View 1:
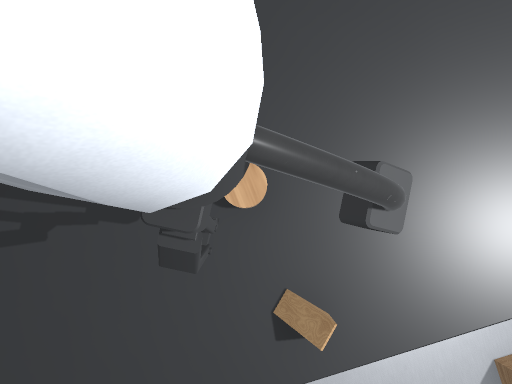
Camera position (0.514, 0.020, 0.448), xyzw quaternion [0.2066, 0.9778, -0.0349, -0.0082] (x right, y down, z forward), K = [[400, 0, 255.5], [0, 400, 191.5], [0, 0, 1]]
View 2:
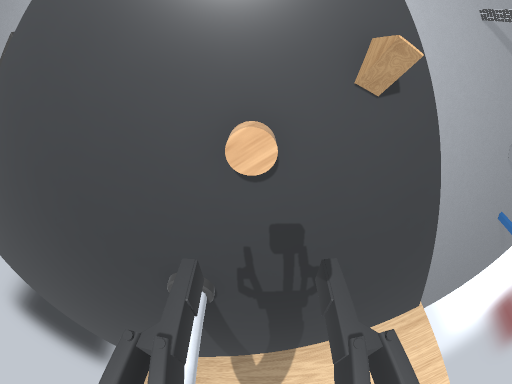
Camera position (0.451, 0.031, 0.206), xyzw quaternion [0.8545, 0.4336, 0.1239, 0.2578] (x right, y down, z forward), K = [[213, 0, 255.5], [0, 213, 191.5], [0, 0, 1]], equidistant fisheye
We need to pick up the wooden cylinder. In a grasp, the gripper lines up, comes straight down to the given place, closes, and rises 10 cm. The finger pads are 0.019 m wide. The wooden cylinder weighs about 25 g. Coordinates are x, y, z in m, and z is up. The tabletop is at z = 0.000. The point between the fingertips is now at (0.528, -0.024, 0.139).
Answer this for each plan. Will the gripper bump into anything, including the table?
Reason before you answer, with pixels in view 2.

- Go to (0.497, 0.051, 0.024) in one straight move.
Path of the gripper's tip: (259, 271) to (309, 99)
Height above the table: 0.139 m to 0.024 m
Nothing is in the way.
Answer: No.
